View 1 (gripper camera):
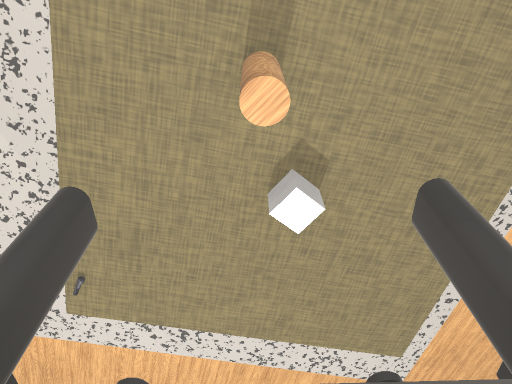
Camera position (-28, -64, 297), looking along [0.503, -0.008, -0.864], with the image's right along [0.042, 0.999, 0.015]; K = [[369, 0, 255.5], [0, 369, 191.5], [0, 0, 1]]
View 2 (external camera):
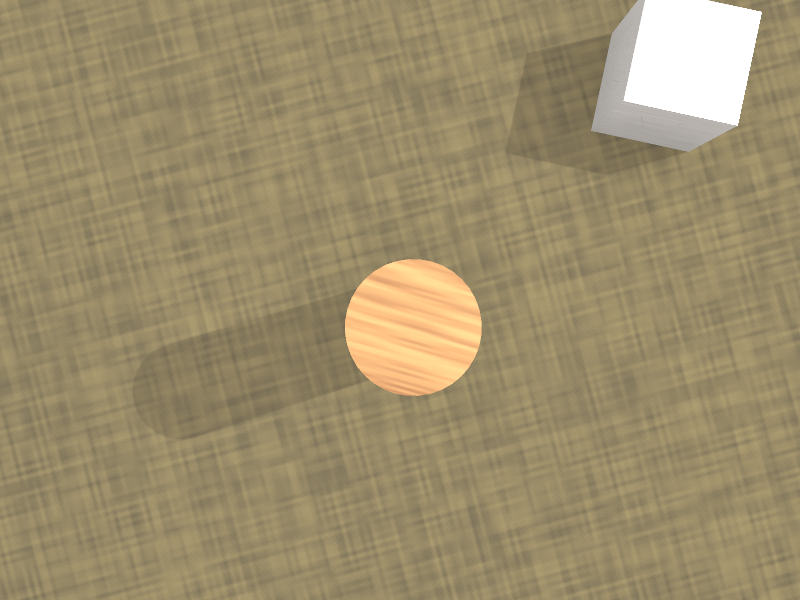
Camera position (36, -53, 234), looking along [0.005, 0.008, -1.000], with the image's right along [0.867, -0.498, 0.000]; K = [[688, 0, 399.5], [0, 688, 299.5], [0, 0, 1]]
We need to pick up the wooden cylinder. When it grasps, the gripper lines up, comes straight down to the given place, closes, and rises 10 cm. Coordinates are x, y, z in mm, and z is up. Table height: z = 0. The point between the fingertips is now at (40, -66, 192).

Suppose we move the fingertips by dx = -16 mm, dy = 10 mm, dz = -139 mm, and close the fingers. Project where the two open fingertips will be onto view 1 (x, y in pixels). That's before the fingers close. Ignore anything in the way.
(182, 70) and (350, 67)

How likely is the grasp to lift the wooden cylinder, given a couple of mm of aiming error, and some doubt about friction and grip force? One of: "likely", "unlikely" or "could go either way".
could go either way

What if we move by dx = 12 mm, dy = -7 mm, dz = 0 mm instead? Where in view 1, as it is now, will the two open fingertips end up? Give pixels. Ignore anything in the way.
(83, 241) and (387, 234)

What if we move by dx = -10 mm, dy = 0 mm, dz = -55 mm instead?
(133, 125) and (370, 120)

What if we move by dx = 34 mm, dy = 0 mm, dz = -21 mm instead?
(132, 251) and (381, 245)

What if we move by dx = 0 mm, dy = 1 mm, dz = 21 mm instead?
(72, 251) and (444, 242)
